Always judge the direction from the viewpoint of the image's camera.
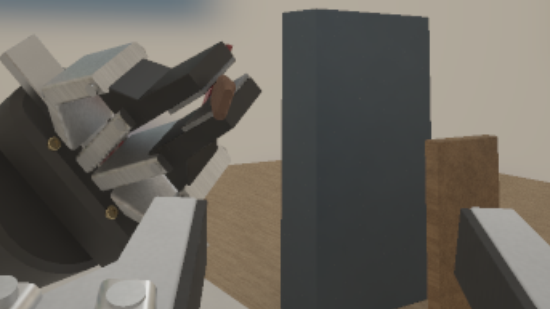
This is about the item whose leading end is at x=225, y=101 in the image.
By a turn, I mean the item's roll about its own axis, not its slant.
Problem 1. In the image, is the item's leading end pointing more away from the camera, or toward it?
toward
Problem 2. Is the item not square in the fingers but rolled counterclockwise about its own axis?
yes
